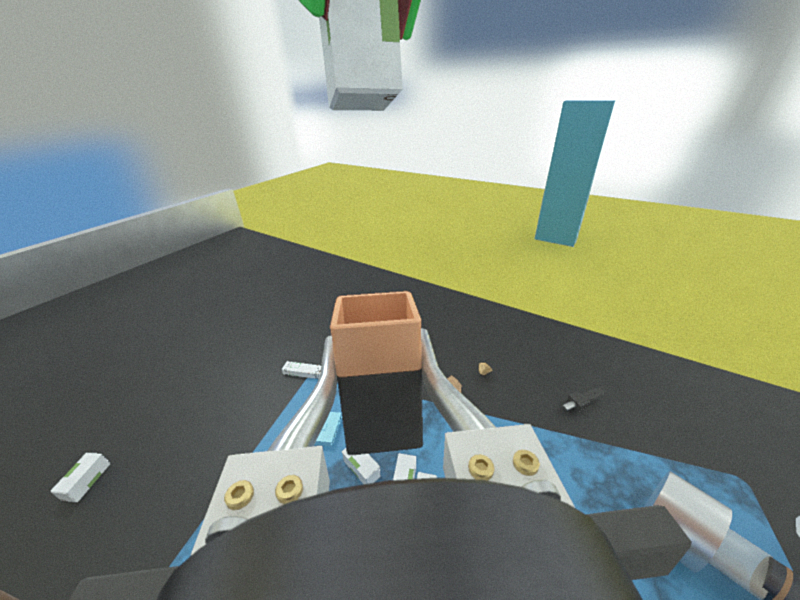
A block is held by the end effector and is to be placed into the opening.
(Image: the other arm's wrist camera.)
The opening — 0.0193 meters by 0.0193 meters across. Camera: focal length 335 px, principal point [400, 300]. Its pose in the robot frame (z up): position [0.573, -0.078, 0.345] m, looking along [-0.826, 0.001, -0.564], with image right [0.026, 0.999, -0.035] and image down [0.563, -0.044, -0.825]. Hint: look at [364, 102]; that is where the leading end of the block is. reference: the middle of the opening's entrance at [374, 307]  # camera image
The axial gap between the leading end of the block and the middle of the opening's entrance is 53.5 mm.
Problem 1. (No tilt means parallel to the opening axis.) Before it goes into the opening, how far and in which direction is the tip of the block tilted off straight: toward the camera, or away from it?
5° toward the camera

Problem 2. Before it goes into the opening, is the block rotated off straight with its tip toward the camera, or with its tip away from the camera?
It's rotated with its tip toward the camera.

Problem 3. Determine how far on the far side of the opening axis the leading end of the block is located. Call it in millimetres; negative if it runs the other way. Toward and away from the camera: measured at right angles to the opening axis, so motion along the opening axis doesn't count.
26.7

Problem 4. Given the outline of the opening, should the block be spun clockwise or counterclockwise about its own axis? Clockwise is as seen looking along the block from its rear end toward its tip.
clockwise

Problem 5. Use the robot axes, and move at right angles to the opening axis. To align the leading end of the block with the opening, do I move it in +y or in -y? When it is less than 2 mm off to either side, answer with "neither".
neither

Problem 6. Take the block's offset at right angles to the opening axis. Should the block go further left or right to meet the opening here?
left

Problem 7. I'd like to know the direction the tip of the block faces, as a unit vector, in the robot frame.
[0.32, 0.03, -0.95]

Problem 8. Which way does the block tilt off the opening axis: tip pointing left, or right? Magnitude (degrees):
right, 1°

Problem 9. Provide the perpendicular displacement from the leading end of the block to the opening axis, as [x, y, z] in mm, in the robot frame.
[26.0, 1.0, 6.2]

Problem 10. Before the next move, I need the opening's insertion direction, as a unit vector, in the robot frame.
[0.23, 0.00, -0.97]

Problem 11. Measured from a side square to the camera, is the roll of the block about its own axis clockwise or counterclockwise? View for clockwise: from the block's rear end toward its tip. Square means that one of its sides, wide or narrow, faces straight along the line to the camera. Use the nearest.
counterclockwise

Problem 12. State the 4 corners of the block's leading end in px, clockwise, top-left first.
[339, 92], [398, 94], [383, 110], [332, 110]

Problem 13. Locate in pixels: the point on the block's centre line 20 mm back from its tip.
[356, 21]

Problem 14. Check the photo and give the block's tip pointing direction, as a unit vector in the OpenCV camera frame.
[0.07, 0.96, 0.27]

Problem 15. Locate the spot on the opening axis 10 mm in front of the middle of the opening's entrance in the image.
[372, 272]

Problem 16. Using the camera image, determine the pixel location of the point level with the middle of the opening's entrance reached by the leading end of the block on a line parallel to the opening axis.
[376, 278]
